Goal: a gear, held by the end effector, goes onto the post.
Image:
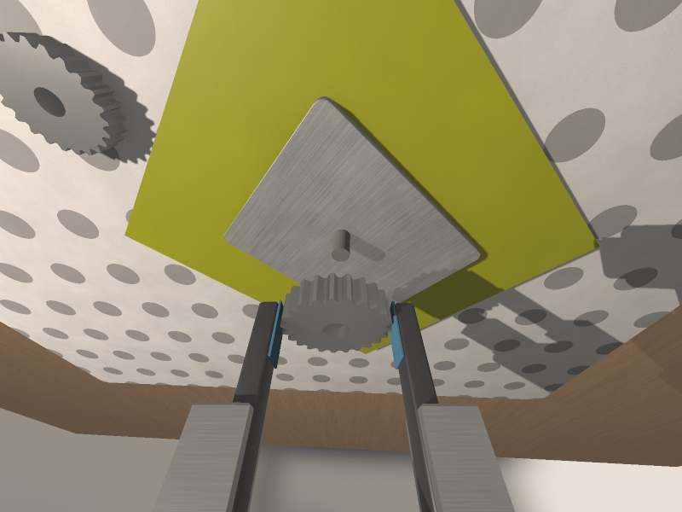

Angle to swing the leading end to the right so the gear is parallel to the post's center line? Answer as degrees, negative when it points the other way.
+3
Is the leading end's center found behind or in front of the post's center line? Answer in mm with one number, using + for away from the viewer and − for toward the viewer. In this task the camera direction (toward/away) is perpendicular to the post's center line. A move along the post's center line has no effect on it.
+5
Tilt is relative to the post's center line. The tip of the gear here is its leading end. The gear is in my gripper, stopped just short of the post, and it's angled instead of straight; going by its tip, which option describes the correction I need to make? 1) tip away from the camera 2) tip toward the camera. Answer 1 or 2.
1
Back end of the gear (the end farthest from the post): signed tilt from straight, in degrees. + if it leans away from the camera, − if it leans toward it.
4°
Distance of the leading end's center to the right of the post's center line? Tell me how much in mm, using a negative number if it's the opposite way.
0
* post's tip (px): (340, 255)
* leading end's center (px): (336, 306)
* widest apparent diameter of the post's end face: 18 px
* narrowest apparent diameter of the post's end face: 13 px
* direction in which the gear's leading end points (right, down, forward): [0.00, -0.71, 0.70]
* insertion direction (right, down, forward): [0.05, -0.66, 0.75]
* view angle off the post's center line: 42°
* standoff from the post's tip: 35 mm
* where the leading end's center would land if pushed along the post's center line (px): (339, 261)
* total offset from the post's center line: 5 mm
